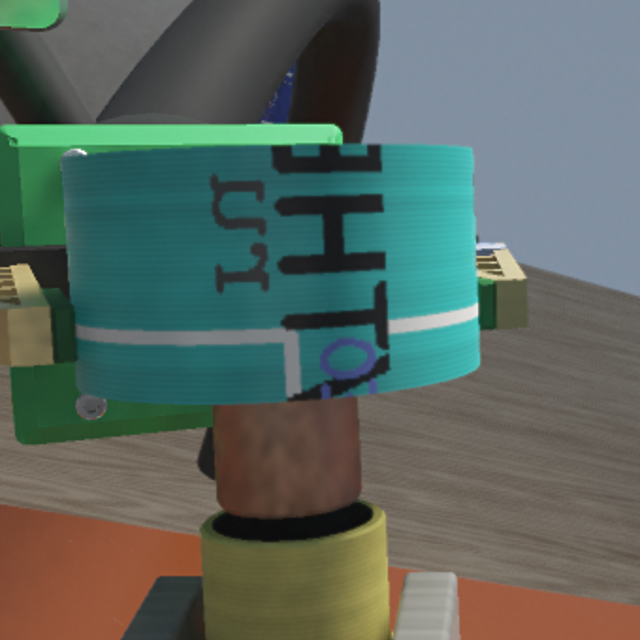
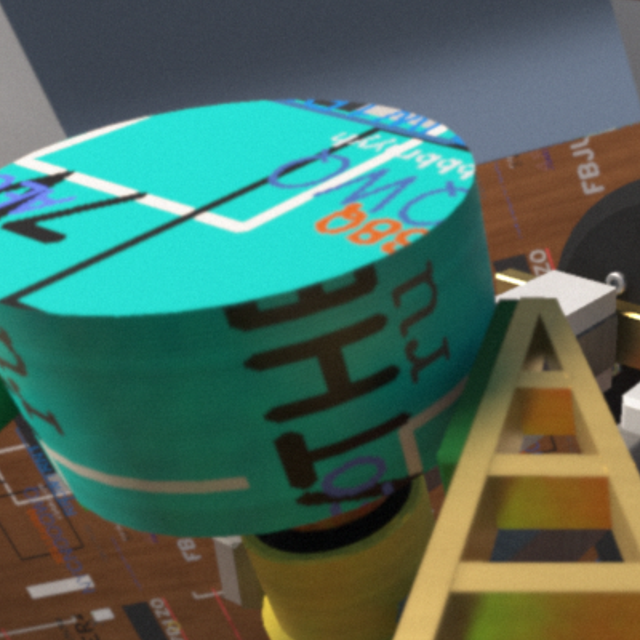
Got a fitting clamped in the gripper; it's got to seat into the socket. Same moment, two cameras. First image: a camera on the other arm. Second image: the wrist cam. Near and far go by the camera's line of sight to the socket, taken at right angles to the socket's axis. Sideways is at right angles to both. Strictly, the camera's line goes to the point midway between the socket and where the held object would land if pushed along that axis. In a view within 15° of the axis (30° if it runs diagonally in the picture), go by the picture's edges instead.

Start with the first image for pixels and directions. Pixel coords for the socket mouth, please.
[293, 517]
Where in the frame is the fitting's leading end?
[290, 500]
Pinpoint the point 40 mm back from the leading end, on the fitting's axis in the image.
[273, 158]
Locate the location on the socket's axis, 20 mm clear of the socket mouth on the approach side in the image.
[285, 350]
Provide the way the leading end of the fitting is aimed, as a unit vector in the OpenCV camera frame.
[0.03, 0.99, 0.10]
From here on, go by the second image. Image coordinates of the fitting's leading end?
[331, 482]
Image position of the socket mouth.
[332, 495]
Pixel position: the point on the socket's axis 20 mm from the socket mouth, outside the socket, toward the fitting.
[289, 368]
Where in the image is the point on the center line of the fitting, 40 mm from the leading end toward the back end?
[231, 187]
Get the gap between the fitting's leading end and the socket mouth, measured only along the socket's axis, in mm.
2.2 mm
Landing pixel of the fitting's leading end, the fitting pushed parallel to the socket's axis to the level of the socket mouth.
[335, 495]
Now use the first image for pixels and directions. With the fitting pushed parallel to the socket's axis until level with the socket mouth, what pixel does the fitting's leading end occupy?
[291, 518]
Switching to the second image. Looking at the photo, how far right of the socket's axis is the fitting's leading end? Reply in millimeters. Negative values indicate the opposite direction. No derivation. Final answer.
0.3
